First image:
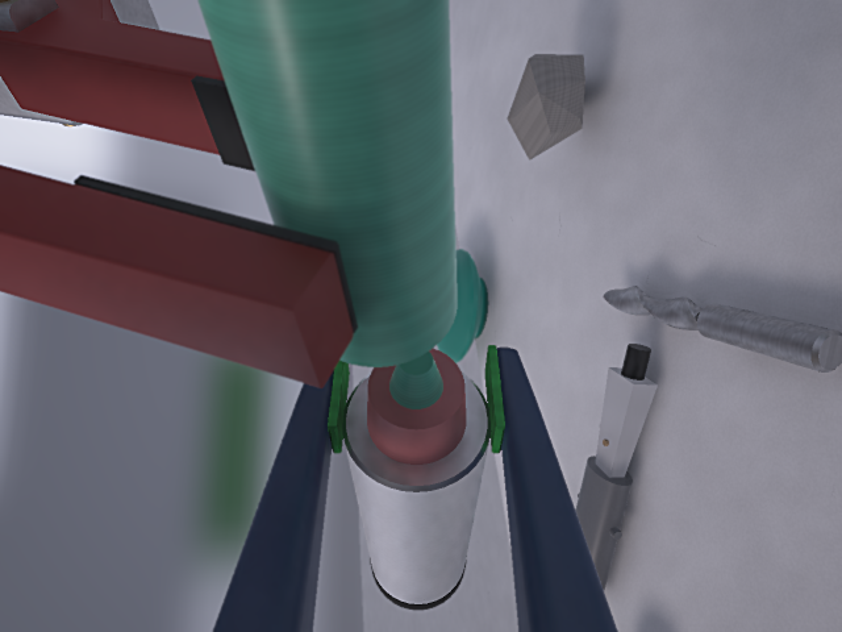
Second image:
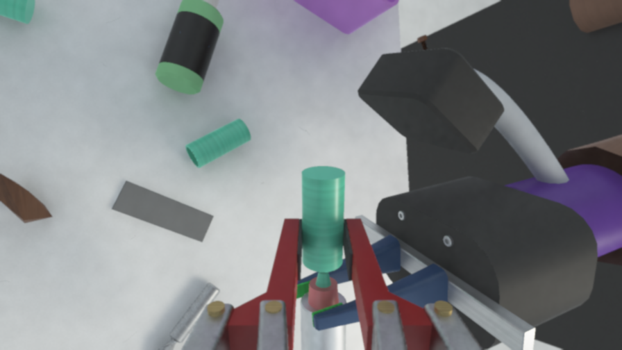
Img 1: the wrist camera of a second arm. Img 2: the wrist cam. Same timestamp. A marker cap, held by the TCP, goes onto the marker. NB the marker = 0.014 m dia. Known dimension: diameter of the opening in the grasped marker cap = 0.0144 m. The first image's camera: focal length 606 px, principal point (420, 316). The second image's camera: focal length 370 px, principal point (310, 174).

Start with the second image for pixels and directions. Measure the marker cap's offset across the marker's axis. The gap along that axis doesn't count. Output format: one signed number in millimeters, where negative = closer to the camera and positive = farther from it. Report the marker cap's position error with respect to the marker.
-4
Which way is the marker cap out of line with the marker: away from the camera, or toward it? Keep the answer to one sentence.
It is out of line toward the camera.
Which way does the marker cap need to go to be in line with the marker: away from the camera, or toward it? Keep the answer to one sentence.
It needs to go away from the camera.
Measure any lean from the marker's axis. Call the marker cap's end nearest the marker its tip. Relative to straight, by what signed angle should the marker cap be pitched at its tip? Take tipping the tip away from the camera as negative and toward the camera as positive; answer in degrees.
+4°
